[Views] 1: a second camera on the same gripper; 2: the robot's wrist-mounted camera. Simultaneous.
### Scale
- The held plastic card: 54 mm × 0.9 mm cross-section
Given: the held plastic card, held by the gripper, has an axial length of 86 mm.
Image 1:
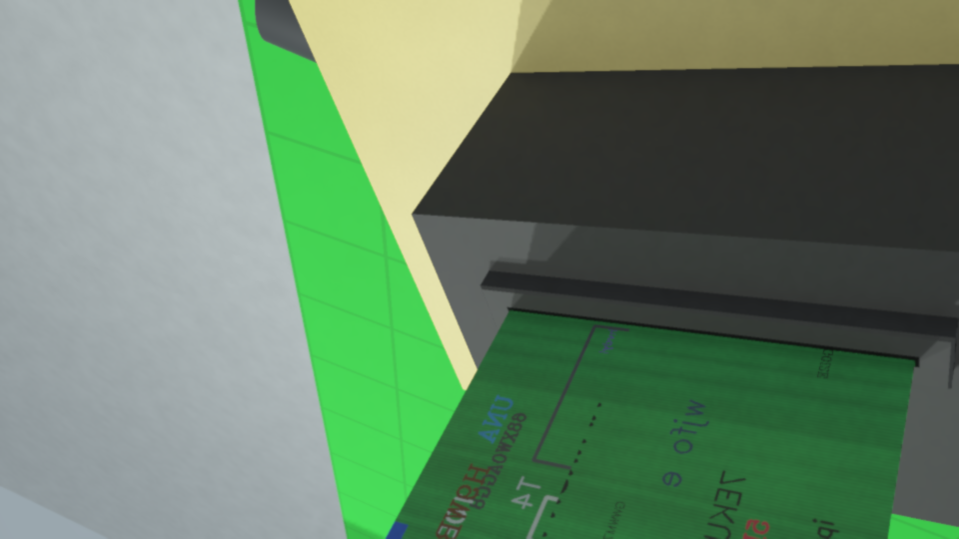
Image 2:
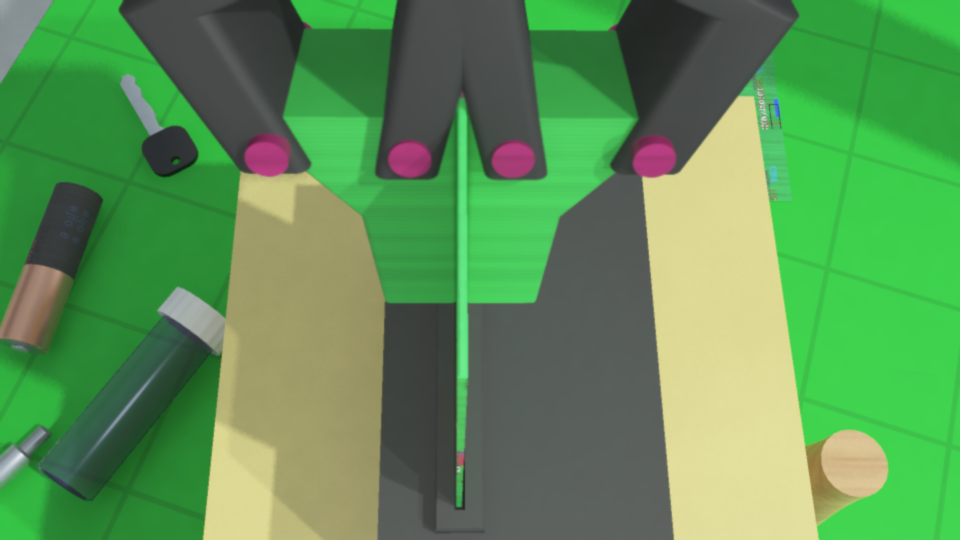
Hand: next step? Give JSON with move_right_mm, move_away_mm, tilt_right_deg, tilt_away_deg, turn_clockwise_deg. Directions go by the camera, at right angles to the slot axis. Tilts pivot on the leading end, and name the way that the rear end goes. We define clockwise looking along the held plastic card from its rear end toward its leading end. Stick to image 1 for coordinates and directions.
{"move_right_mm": 0.1, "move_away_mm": 0.1, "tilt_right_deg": 0, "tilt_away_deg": 0, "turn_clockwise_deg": 0}
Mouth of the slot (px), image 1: [691, 334]
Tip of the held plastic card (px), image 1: [690, 334]
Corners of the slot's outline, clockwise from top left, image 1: [509, 307], [915, 356], [914, 367], [512, 316]
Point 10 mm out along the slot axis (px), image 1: [670, 391]
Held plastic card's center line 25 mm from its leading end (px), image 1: [633, 490]
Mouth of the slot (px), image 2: [459, 361]
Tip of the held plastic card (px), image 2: [458, 361]
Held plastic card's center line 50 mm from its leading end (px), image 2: [460, 258]
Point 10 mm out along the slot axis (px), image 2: [459, 345]
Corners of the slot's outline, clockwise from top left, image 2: [454, 232], [463, 232], [464, 507], [454, 507]
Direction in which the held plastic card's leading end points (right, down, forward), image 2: [-0.03, 0.38, 0.92]
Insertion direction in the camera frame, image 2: [-0.03, 0.38, 0.92]
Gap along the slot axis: 0.2 mm
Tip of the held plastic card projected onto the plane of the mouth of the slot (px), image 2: [458, 361]
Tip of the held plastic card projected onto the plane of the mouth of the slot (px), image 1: [691, 333]
